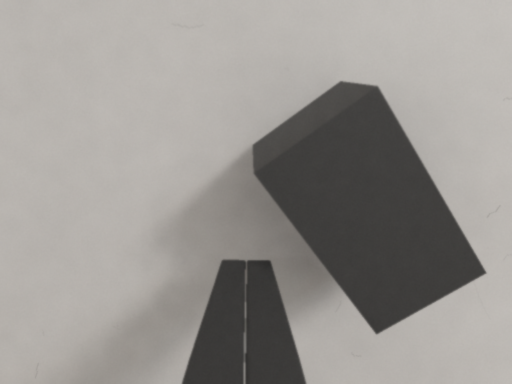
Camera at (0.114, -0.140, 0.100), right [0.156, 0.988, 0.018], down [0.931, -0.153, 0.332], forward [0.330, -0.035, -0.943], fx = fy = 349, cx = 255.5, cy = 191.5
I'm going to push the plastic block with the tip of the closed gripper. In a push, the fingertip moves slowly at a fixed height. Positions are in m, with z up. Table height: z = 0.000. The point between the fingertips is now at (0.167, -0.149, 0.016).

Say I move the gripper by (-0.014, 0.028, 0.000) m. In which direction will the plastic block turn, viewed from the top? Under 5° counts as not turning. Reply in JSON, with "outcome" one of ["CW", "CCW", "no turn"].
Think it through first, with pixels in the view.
The push goes from (246, 275) to (341, 214).
In the view, it goes mostly right.
The center of mass is at (357, 202).
The push's line passes through the center of mass.
Pushing right, through the center of mass, slides it with almost no turn.
Answer: {"outcome": "no turn"}

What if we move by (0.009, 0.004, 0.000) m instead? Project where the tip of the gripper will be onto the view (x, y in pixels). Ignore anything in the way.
(266, 299)

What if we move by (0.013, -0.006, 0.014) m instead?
(230, 353)
